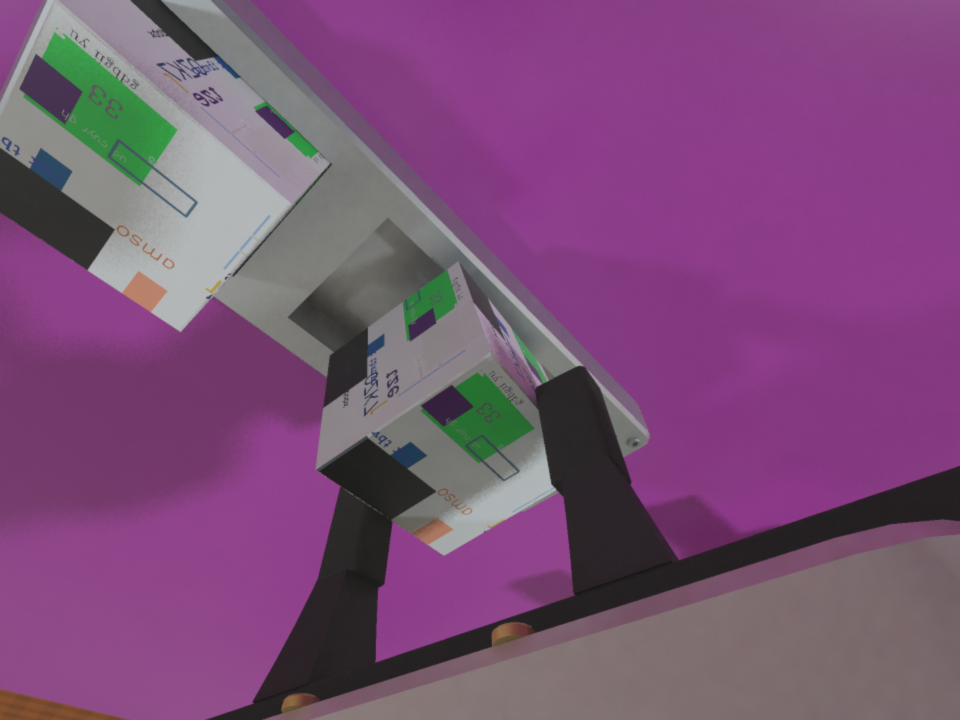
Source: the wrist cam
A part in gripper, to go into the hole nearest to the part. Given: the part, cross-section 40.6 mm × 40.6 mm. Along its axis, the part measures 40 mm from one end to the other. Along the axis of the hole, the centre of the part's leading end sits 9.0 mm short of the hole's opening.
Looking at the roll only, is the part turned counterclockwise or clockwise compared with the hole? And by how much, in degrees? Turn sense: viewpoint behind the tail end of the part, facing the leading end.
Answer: 8.3° clockwise
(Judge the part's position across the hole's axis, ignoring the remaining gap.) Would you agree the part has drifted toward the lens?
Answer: No
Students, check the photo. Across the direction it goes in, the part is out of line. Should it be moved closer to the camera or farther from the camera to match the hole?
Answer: Closer
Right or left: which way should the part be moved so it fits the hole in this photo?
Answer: left
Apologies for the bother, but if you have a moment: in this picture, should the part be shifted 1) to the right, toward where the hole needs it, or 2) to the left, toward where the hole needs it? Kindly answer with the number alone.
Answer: 2
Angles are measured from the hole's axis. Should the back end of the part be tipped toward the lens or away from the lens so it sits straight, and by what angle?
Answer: Away from the lens, 3.6°
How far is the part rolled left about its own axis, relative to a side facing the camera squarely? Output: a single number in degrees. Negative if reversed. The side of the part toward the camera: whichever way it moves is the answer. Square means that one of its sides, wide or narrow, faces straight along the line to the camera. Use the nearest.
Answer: +27.4
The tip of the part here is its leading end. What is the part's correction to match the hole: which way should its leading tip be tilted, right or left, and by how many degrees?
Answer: Right, 9.9 degrees
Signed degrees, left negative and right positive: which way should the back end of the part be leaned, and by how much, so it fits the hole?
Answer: -9.9°
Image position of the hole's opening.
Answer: (394, 321)
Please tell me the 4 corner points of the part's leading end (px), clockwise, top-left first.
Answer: (329, 354), (458, 260), (541, 365), (427, 439)
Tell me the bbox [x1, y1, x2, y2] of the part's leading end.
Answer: [329, 260, 541, 439]
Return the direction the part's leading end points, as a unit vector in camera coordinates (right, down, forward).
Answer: [-0.18, -0.56, 0.81]
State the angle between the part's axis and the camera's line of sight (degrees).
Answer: 35.1
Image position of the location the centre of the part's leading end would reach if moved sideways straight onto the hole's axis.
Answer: (390, 339)
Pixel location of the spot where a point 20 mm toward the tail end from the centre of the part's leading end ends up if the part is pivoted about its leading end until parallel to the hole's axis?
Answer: (435, 410)
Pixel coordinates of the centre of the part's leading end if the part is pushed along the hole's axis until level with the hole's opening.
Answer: (443, 341)
